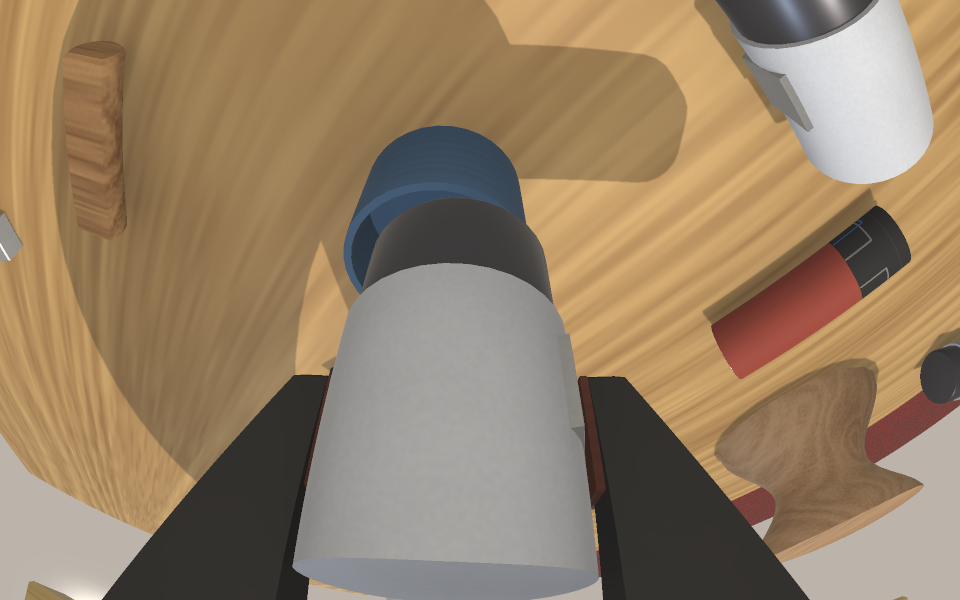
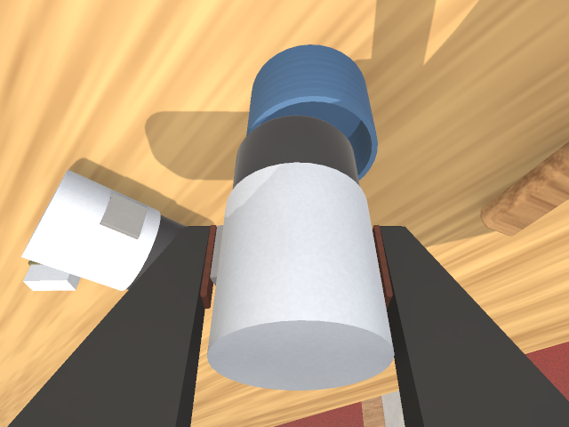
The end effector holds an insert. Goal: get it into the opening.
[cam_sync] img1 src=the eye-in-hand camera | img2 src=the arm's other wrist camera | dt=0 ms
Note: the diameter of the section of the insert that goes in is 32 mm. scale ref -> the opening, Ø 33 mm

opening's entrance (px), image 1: [436, 265]
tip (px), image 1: [458, 267]
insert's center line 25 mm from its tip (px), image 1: [452, 380]
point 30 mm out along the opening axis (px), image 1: [425, 400]
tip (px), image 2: [295, 161]
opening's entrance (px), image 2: [311, 153]
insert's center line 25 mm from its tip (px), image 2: [296, 234]
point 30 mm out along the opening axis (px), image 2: [314, 241]
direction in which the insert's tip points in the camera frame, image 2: [0.00, -0.76, 0.65]
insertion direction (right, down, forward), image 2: [0.01, -0.76, 0.65]
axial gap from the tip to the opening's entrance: 2.2 mm
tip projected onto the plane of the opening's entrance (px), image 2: [295, 156]
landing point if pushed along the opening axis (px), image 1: [458, 260]
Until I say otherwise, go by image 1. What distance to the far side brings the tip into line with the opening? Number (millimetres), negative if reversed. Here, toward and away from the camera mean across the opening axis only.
1.6
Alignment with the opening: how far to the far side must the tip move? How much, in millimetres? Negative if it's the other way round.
1.6
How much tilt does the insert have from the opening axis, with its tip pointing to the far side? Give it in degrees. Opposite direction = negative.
0
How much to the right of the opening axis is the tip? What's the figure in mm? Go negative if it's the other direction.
4.2
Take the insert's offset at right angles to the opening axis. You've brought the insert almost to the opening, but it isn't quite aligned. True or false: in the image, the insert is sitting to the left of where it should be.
False
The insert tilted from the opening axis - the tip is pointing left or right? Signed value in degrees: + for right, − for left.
1
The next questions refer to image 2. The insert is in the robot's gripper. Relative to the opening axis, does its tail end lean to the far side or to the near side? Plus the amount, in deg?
0 degrees
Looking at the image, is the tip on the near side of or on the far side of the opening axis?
far side
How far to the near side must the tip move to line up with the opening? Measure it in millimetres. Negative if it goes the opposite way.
0.9
